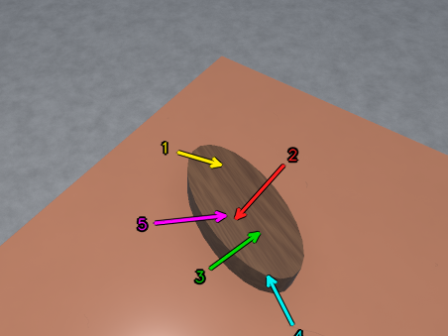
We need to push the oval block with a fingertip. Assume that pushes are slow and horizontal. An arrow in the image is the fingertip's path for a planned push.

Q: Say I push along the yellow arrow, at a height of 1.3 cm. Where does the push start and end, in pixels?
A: From [178, 152] to [220, 164]

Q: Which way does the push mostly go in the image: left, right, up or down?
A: right

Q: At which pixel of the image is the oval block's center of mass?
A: [239, 213]

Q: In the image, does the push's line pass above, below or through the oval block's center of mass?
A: Above it

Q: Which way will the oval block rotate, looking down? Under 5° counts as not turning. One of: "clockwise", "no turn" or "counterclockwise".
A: clockwise
